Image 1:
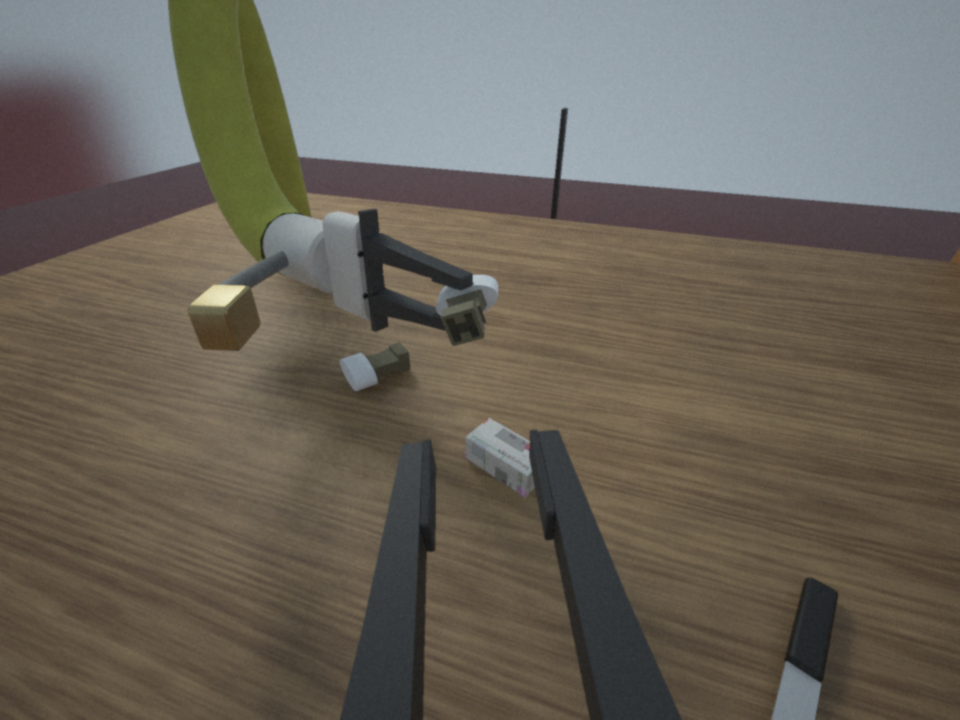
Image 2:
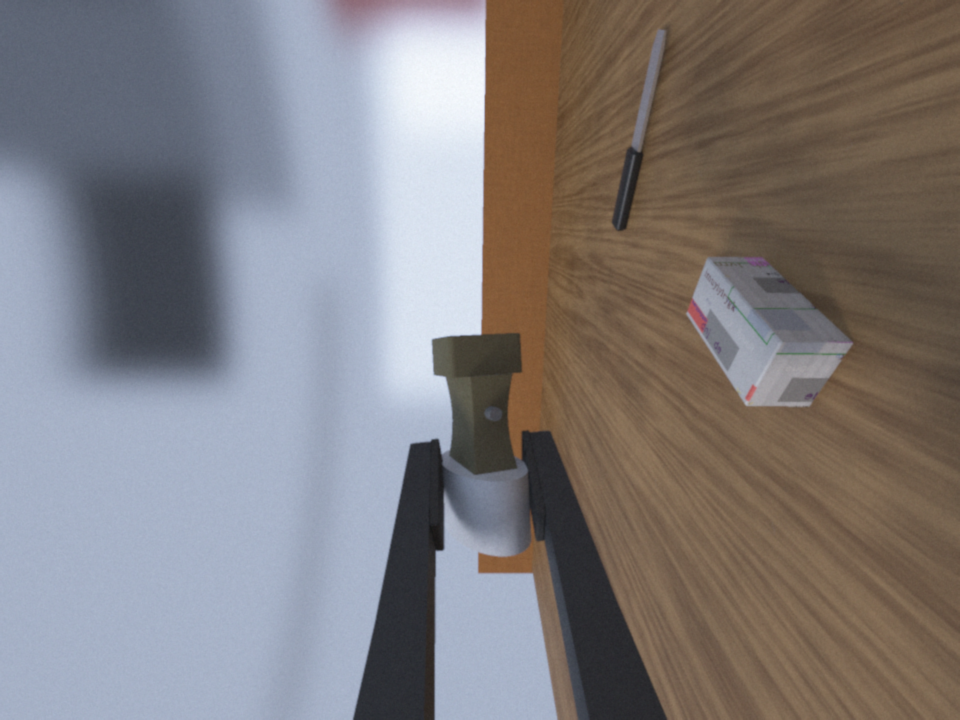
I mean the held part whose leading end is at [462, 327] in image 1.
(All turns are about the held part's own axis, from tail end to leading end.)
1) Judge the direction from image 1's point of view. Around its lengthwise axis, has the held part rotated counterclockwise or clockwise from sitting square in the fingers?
Counterclockwise

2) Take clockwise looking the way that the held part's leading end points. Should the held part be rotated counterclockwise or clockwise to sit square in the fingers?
Counterclockwise

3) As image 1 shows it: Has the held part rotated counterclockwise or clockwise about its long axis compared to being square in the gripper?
Counterclockwise
